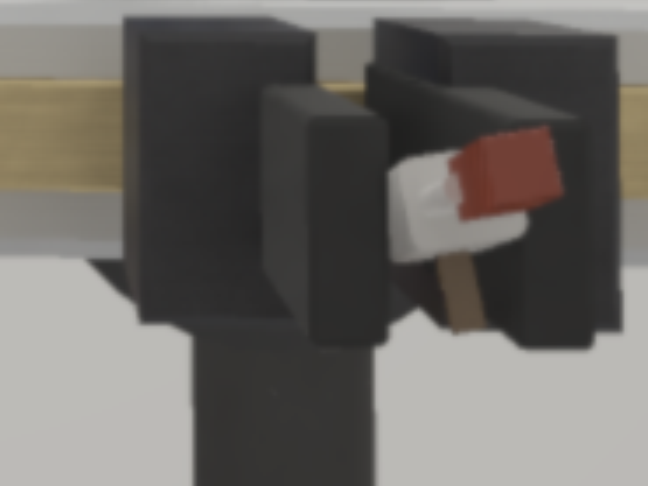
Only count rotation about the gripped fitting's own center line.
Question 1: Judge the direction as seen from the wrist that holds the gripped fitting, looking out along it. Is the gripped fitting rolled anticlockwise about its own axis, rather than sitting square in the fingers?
no
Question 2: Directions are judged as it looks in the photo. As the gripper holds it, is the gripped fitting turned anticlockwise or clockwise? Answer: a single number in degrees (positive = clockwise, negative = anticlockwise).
-10
